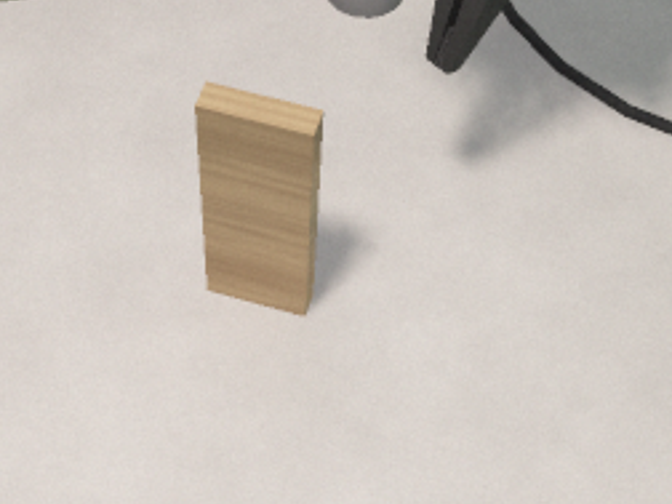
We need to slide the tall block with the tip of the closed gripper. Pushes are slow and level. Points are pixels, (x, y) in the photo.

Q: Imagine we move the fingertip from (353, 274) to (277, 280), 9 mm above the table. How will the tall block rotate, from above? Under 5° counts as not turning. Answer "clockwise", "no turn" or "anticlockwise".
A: clockwise
